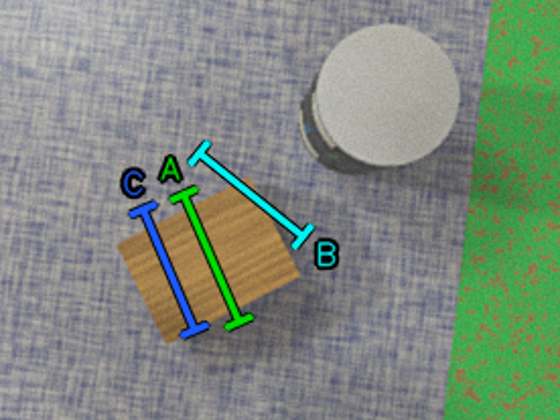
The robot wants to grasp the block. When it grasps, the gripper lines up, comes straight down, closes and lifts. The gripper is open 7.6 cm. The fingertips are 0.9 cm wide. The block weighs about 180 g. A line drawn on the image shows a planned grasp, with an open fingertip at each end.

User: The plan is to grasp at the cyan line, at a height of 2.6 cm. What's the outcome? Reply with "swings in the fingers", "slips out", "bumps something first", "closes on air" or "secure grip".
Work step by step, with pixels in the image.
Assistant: Open fingertips: (199, 153) and (302, 236)
Way in: clear.
The fingers overlap it by 4.1 cm from their tips.
They meet a corner or a slope.
That's too steep for friction to hold.
Answer: slips out
